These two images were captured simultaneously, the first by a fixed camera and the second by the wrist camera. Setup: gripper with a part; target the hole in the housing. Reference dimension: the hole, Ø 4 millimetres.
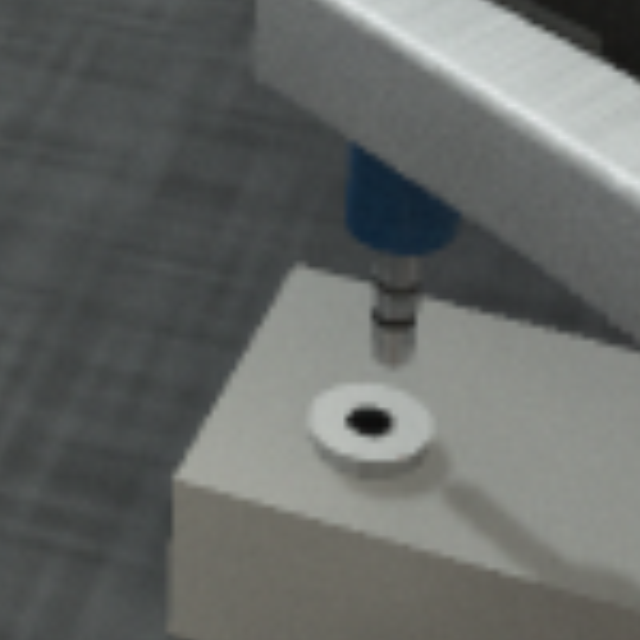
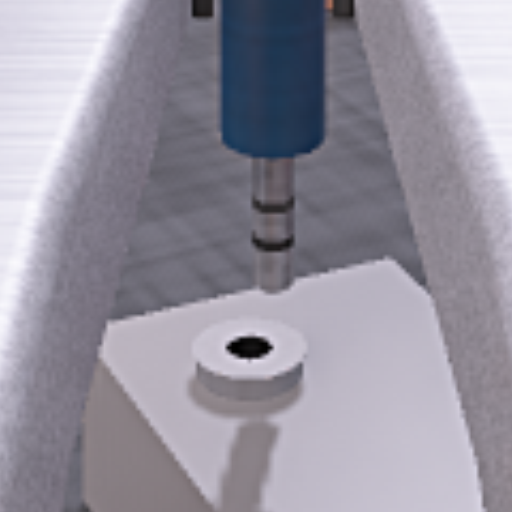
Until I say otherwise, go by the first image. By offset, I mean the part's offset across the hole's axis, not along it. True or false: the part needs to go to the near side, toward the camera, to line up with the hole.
True
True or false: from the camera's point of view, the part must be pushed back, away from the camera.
False
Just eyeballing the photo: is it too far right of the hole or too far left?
It's too far right.
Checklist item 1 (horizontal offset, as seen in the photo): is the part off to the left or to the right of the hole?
Right
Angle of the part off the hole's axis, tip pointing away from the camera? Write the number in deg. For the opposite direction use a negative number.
0.0
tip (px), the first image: (391, 357)
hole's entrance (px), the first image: (370, 422)
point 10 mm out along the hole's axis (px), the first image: (377, 327)
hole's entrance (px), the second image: (249, 348)
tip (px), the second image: (273, 287)
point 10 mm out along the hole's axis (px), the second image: (249, 242)
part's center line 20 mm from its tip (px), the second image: (273, 69)
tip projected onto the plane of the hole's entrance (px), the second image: (273, 348)
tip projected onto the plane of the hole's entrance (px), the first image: (387, 411)
